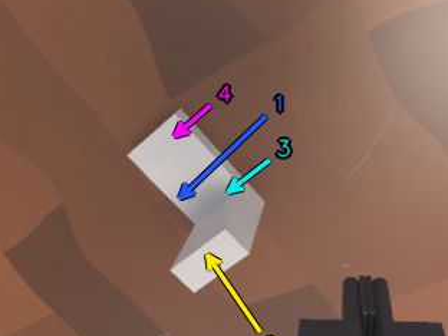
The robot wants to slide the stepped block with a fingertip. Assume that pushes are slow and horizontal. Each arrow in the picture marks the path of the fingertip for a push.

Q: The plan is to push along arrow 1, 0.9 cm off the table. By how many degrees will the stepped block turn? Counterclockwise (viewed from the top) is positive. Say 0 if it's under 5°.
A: 52
